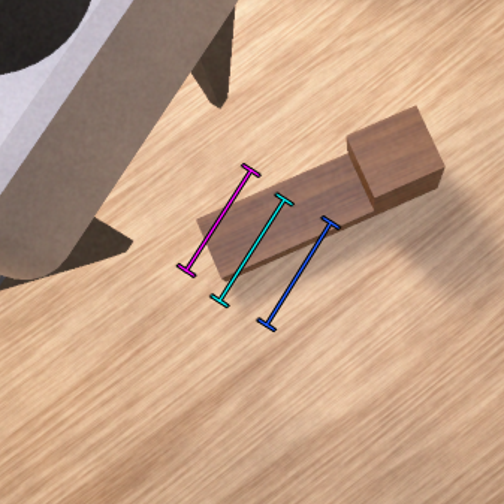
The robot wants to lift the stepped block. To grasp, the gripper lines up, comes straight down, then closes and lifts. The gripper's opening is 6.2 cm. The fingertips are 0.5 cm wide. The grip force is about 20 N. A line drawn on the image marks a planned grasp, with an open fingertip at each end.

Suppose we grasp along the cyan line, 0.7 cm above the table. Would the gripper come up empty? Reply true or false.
true
